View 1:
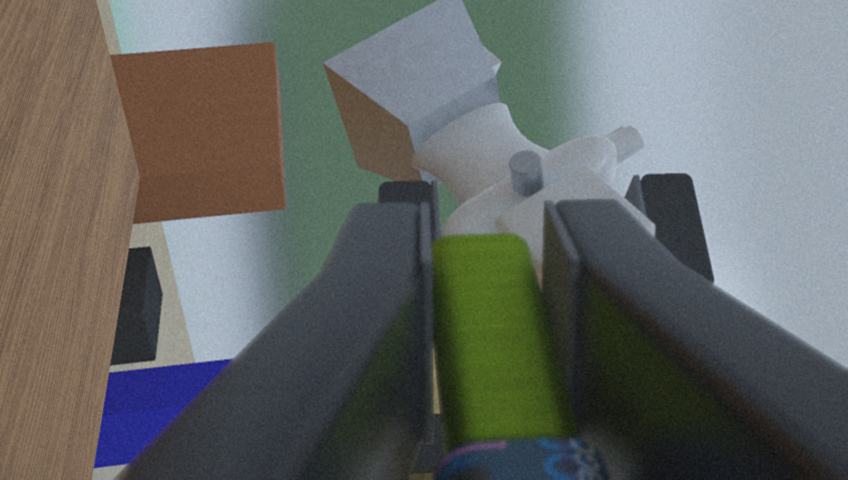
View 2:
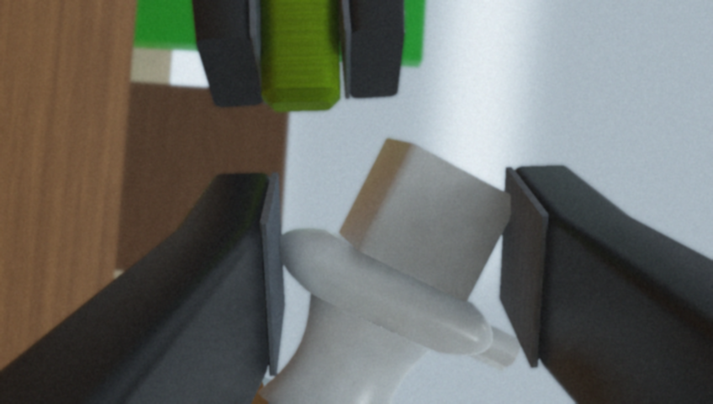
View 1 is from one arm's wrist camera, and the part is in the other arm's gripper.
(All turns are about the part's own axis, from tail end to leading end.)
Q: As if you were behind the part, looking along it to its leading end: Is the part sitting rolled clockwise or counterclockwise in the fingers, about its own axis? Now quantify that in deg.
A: Clockwise, 12°
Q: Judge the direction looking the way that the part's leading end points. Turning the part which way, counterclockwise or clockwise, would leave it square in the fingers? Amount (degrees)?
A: Counterclockwise, 12°
